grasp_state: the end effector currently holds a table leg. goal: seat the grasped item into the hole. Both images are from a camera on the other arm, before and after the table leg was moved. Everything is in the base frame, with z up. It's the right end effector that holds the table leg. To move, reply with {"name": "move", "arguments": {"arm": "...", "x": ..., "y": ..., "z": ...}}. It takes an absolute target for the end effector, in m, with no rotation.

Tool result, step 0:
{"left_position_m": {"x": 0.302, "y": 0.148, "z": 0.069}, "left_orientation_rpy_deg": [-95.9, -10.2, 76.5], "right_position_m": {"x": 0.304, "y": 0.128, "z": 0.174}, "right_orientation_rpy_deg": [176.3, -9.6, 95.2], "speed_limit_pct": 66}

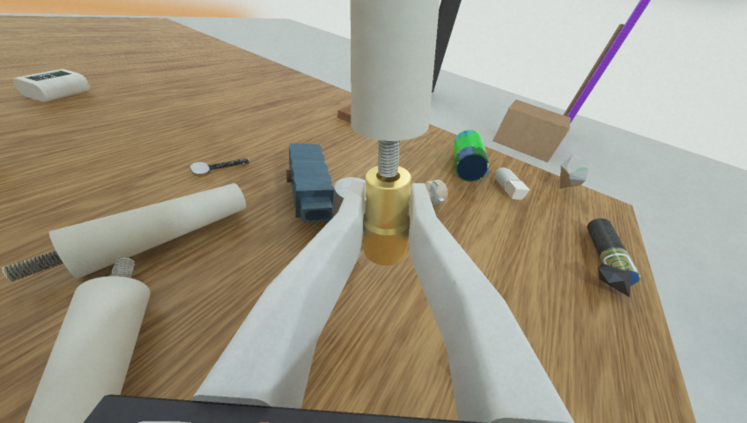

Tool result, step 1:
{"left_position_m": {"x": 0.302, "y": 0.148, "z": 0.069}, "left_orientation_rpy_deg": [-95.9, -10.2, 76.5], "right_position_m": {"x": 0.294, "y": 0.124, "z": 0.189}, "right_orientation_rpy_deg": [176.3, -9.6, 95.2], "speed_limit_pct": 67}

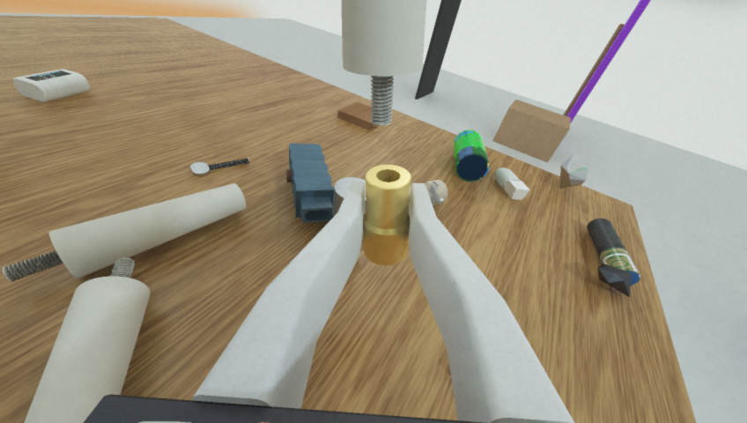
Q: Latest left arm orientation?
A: [-95.9, -10.2, 76.5]
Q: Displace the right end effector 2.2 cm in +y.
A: {"name": "move", "arguments": {"arm": "right", "x": 0.294, "y": 0.146, "z": 0.189}}
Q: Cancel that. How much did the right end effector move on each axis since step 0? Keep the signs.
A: {"x": -0.010, "y": -0.004, "z": 0.015}
